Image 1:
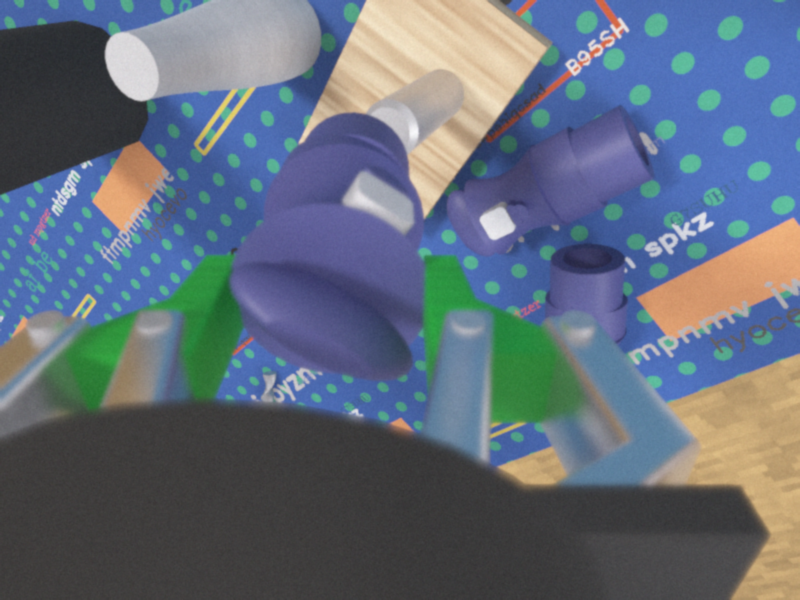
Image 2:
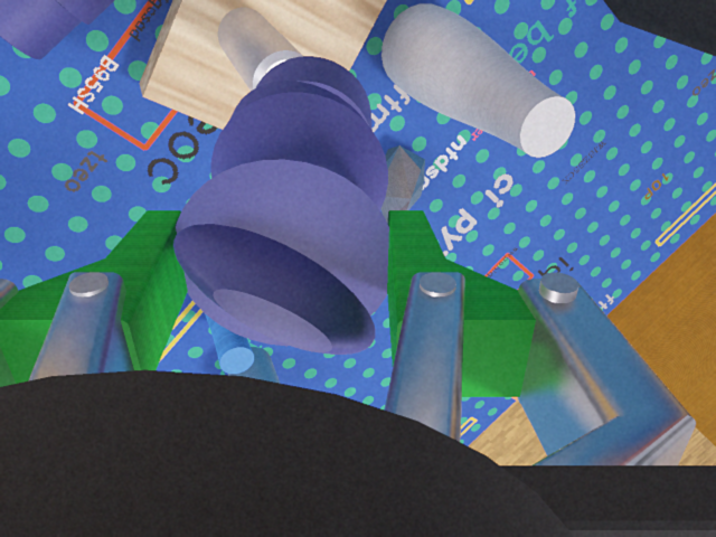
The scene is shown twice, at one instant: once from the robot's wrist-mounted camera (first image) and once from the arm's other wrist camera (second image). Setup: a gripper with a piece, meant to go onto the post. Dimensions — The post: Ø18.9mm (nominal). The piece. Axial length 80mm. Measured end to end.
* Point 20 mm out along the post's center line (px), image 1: [362, 149]
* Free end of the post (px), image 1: [387, 131]
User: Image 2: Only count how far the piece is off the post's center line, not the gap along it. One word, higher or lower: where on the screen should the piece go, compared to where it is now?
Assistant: lower
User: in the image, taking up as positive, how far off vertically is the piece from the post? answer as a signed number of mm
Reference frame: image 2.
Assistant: +2.0 mm
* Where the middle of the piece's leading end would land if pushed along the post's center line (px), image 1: [393, 138]
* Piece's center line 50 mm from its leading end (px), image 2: [293, 216]
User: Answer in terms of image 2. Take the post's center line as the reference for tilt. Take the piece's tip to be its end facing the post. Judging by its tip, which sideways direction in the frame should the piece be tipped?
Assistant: Left
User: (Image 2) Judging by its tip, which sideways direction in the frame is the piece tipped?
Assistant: Right
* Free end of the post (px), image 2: [286, 86]
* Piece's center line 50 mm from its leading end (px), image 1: [338, 256]
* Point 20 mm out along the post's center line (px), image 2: [306, 109]
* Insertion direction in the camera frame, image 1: [0.35, -0.51, 0.79]
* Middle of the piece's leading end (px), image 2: [310, 117]
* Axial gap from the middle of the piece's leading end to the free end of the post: 3.03 cm
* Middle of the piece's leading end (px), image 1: [354, 168]
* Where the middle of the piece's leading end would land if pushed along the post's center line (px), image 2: [279, 80]
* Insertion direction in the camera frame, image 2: [-0.35, -0.54, 0.76]
